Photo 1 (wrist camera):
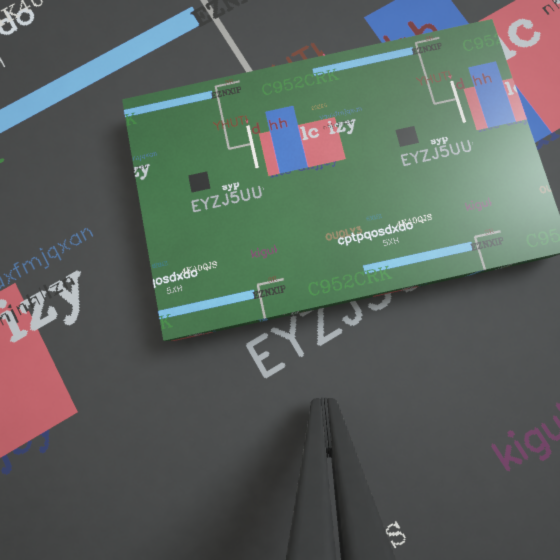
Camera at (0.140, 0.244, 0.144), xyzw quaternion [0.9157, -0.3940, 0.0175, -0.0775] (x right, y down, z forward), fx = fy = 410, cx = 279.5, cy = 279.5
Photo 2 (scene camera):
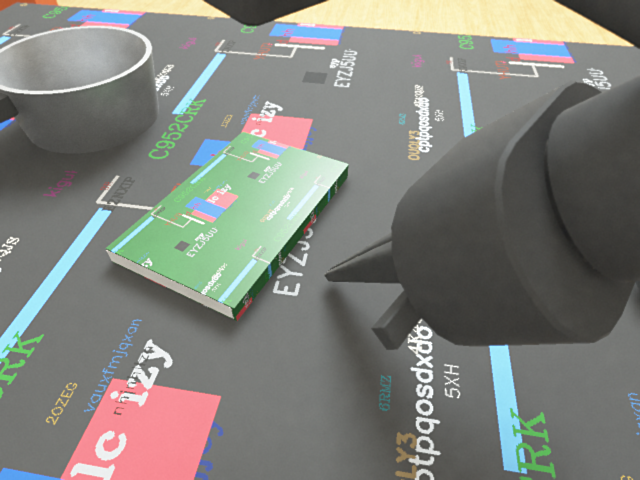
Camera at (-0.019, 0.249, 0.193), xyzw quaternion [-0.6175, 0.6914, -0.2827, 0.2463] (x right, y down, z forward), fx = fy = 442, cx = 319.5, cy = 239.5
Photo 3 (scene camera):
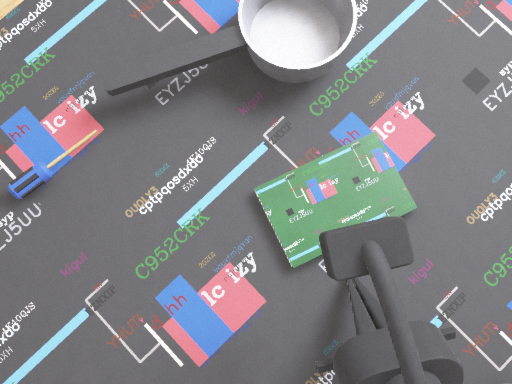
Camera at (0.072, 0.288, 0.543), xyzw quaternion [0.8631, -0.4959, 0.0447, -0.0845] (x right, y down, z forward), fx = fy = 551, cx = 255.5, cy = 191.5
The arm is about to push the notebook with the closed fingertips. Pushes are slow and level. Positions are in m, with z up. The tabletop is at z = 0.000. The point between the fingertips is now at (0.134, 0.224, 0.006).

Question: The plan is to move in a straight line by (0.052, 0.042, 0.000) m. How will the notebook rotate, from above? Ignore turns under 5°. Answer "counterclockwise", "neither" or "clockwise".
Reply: neither

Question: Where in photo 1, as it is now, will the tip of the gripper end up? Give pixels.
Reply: (337, 205)

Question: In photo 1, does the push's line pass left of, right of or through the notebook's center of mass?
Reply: Through it

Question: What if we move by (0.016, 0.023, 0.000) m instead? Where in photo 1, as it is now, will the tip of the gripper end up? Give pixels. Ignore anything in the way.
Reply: (304, 317)

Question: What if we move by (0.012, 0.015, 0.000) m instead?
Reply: (315, 342)
